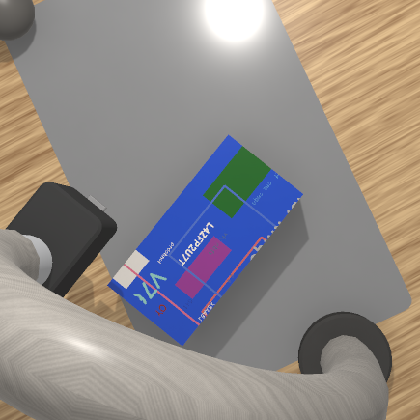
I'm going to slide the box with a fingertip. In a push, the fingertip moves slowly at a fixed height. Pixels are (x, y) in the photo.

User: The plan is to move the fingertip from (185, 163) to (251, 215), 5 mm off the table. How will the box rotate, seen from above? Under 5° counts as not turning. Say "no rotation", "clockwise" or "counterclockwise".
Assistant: clockwise
